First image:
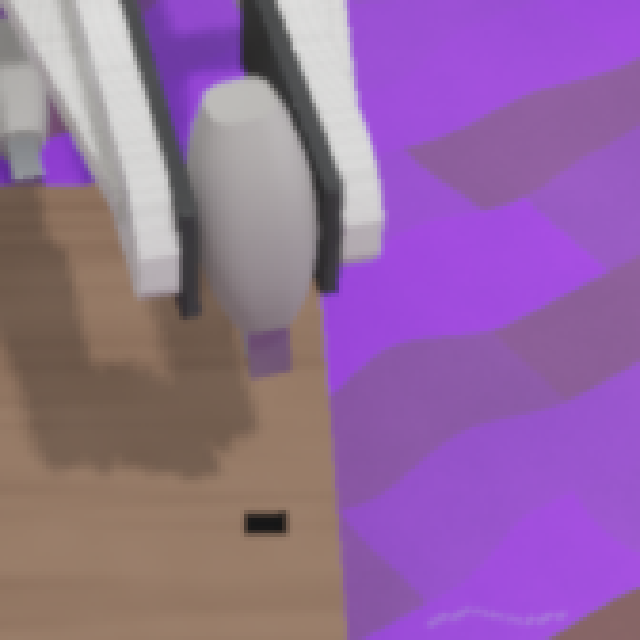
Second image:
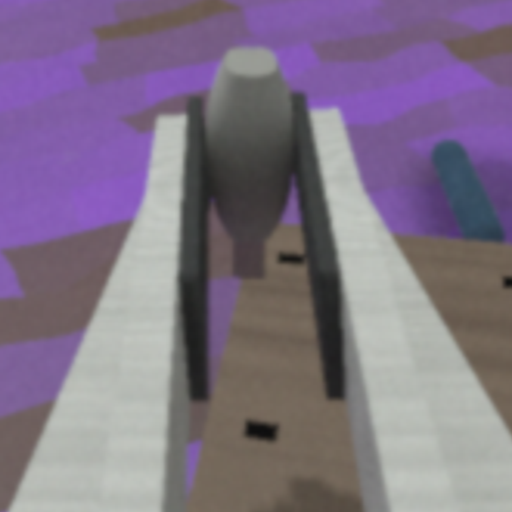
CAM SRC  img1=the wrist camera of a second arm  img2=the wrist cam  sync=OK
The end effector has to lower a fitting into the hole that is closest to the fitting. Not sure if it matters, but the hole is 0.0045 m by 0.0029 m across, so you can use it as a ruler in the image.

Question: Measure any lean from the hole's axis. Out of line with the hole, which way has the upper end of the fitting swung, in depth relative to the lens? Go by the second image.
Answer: Toward the lens
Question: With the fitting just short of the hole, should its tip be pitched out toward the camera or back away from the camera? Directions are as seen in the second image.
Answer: Out toward the camera
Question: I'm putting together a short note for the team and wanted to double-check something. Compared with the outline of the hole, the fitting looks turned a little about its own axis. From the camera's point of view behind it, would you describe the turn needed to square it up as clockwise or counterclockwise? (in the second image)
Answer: Clockwise
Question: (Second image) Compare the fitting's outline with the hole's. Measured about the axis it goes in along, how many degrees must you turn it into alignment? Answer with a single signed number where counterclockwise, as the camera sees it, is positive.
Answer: -11 degrees
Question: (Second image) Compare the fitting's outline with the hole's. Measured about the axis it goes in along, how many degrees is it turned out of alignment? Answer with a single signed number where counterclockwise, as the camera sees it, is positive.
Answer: +11 degrees
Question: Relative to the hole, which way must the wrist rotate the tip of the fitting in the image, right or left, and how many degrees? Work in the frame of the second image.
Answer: Right, 4 degrees
